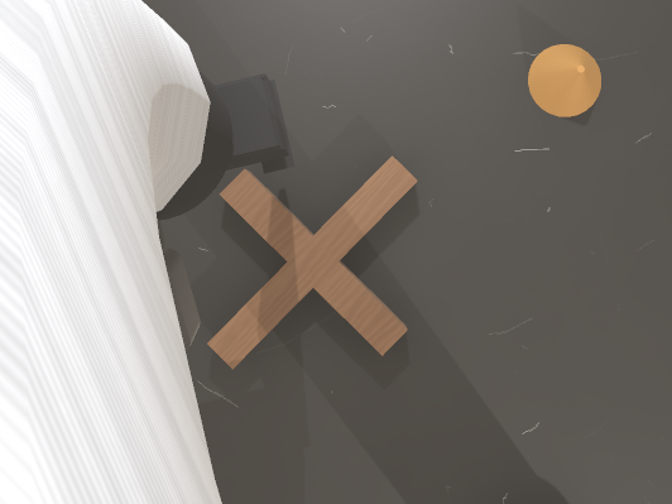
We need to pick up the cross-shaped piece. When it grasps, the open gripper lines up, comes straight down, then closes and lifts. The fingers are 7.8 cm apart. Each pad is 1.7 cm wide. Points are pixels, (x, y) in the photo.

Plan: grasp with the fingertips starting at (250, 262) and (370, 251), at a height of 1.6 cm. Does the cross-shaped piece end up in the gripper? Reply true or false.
true
